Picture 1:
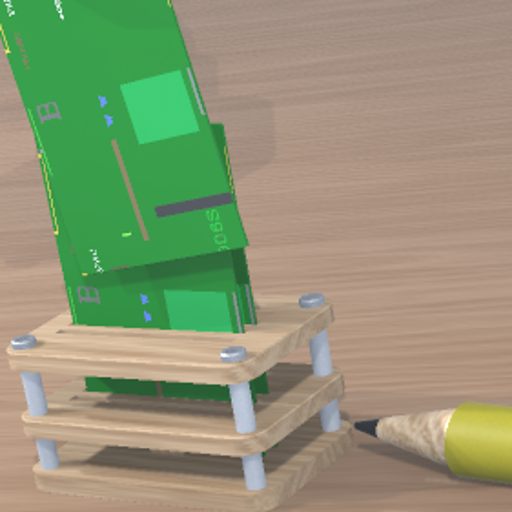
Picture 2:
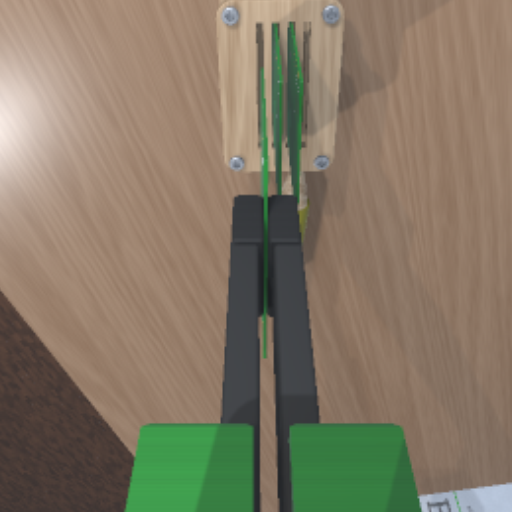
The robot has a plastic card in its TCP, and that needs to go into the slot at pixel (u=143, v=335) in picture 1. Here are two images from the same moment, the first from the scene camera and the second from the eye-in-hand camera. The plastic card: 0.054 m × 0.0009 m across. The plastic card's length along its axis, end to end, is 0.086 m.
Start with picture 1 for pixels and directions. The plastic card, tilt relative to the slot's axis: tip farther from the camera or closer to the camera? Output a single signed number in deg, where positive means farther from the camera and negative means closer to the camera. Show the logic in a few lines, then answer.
If it were straight, the plastic card would be seen about 74° from end-on
It's seen about 80° from end-on
Its back end leans 80 - 74 = 6° farther from the camera, so its tip points closer to the camera
Answer: -6
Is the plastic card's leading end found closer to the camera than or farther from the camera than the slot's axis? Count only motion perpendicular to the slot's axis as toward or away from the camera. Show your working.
Picture 1: tip at (163, 261), slot at (143, 335)
Picture 2: tip at (262, 137), slot at (260, 90)
Let g be the gap along the axis, d the offset away from picture 1's camera, and s the offset to the right in picture 1
s ≈ 8.5 mm
In picture 1 it looks 17.1 mm out along the axis: 0.95 g + 0.31 d = 17.1
In picture 2 it looks 0.3 mm across the axis (right is positive): 0.79 d + 0.61 s = 0.3
Solving: g = 20.0 mm, d = -6.2 mm
Answer: closer
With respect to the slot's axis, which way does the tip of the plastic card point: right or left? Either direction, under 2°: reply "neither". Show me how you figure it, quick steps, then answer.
Tip at (163, 261)
50 mm back along its center line: (99, 67)
If it were straight, that would be at (126, 63)
The difference has a component of 27.8 px left
At about 4.14 px/mm, that's 27.8 / 4.14 = 6.7 mm
Its back end leans asin(6.7 / 50) = 8° that way, so its tip points right
Answer: right
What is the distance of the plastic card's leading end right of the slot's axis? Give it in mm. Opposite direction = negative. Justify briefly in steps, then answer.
Tip at (163, 261), slot at (143, 335)
Gap along the axis ≈ 20.0 mm
Pushed straight in, it lands at (177, 336)
Its miss has a component of 33.4 px right
Scale that way ≈ 3.92 px/mm
Offset = 33.4 / 3.92 = 8.5 mm
Answer: 8.5
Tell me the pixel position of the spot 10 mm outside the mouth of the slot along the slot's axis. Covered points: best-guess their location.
(136, 298)
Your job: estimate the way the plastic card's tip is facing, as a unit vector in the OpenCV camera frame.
[0.31, 0.90, 0.30]
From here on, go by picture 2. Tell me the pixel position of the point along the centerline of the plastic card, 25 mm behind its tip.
(262, 163)
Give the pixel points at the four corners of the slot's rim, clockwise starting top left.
(256, 22), (263, 22), (264, 148), (258, 148)
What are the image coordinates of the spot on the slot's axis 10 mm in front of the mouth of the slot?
(260, 101)
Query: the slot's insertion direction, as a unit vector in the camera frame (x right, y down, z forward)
[0.00, -0.54, 0.84]
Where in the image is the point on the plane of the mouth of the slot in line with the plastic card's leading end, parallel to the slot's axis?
(261, 113)
